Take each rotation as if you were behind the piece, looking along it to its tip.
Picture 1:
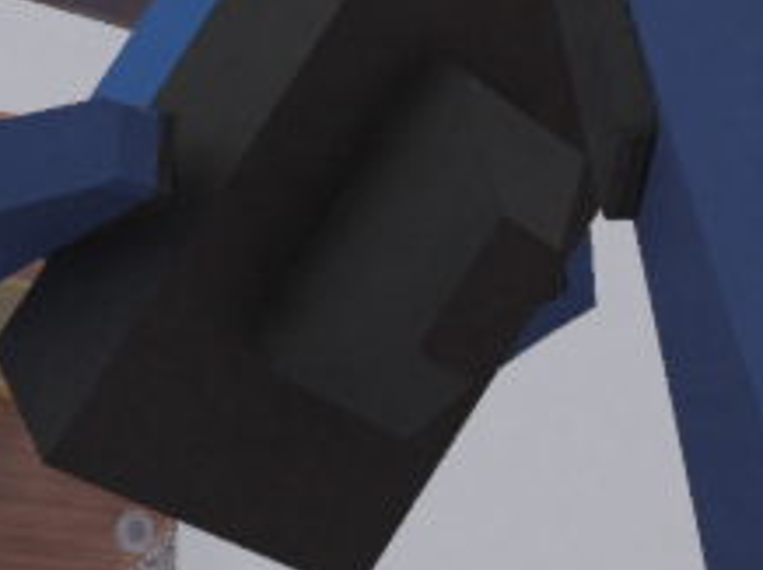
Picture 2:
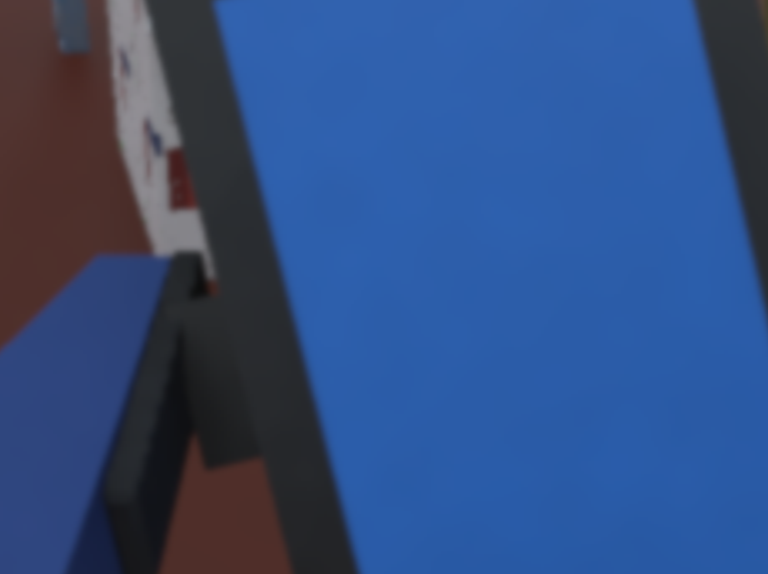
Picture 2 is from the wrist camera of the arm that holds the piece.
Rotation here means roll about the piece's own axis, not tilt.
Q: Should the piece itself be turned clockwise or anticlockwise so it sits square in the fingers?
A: Clockwise
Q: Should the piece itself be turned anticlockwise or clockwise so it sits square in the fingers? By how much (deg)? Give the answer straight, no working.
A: Clockwise, 14°
